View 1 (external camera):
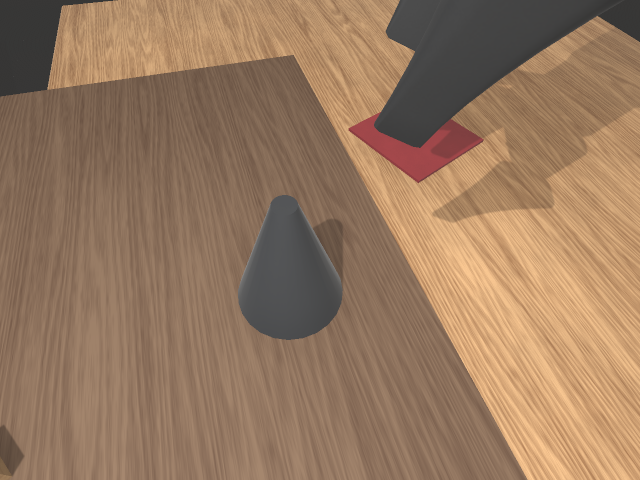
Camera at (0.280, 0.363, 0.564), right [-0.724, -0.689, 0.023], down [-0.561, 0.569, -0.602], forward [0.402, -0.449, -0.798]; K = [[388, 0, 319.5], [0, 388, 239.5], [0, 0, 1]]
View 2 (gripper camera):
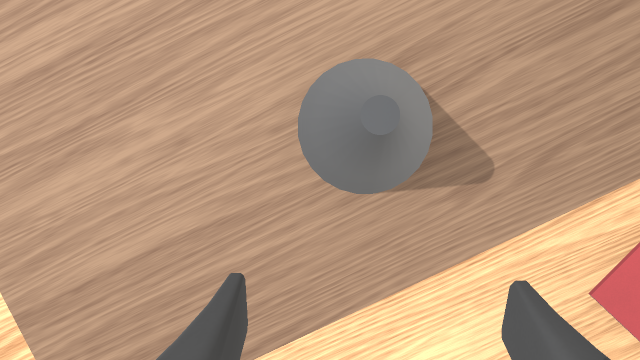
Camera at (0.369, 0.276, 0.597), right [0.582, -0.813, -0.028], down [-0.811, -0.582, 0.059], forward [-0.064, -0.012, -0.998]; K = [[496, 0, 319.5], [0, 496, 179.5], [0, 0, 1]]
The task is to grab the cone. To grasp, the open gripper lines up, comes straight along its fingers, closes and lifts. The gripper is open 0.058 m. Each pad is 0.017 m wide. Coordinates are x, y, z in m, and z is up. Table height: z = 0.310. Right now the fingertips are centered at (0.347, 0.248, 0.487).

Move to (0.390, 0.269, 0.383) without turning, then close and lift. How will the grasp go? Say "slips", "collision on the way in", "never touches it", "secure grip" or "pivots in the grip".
secure grip
